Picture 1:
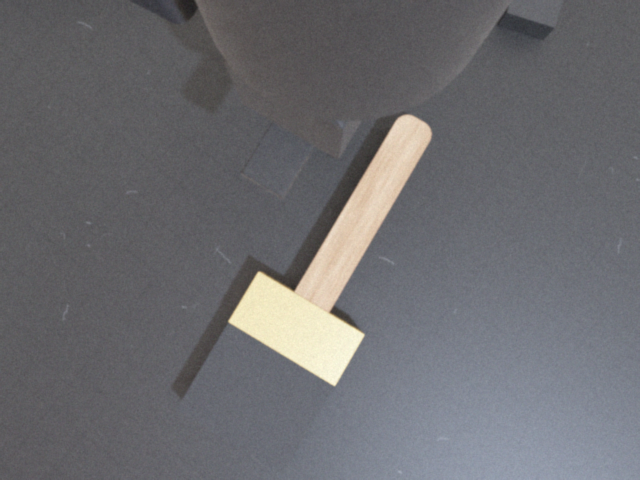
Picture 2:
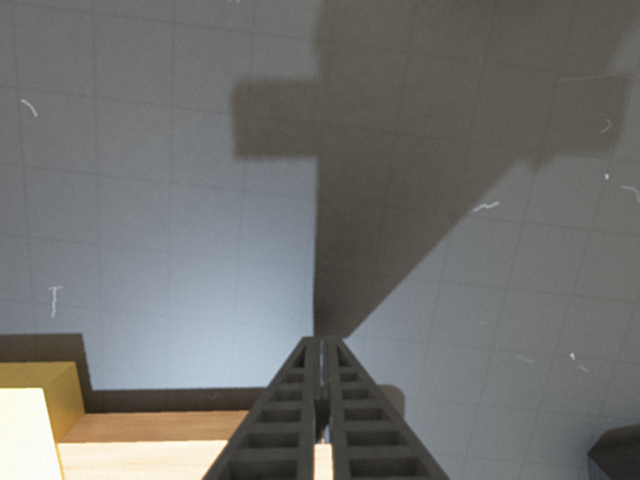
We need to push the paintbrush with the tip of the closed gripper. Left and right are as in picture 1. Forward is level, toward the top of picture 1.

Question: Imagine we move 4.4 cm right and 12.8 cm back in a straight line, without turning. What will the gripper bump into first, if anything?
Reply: The paintbrush
